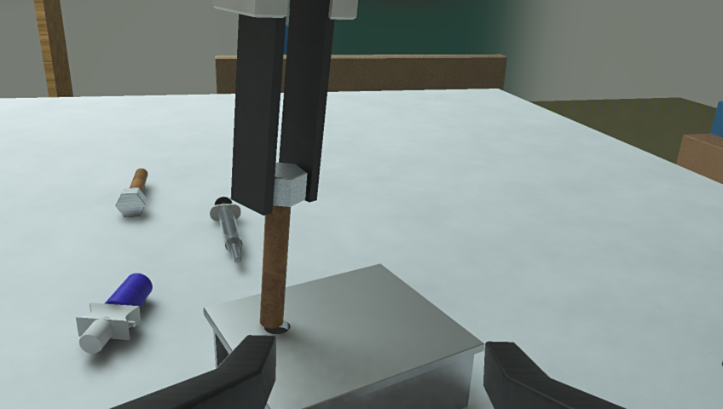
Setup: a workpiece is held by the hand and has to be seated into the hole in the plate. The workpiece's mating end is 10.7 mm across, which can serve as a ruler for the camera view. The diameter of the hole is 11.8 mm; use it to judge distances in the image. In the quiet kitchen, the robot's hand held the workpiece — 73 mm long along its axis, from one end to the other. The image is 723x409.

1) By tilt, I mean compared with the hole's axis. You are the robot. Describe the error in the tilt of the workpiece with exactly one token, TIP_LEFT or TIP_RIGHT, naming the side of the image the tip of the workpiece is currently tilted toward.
TIP_LEFT
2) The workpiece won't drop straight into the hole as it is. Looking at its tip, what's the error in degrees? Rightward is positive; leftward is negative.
-3.8°
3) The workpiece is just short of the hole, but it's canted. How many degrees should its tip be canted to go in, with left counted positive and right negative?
-3.8°
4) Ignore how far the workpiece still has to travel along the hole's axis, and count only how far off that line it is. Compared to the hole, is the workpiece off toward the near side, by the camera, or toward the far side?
Toward the far side, 3.3 mm.
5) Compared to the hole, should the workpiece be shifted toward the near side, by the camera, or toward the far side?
Toward the near side, 3.3 mm.
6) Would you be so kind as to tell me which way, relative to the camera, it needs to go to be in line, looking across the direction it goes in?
Toward the camera
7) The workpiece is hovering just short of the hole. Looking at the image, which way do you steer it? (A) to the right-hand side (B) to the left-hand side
A
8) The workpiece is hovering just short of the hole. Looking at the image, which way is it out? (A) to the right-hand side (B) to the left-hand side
B
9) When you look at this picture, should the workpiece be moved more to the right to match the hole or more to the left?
right
